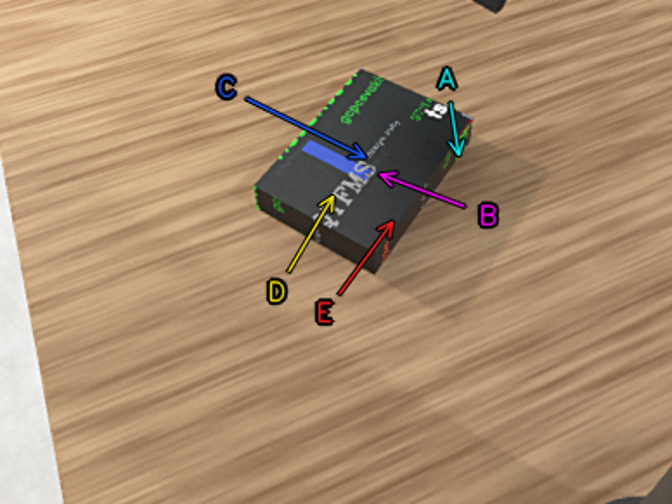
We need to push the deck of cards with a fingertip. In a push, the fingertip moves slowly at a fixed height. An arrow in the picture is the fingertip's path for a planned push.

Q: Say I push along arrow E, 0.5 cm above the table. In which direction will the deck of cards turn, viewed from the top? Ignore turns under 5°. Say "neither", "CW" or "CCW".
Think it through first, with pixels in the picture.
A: The push goes from (339, 293) to (392, 222).
In the picture, it goes mostly up.
The center of mass is at (366, 162). Projected to the push's height, it's at (366, 167).
The push's line passes right of the center of mass.
Pushing up, right of the center of mass, turns it counterclockwise.
Answer: CCW
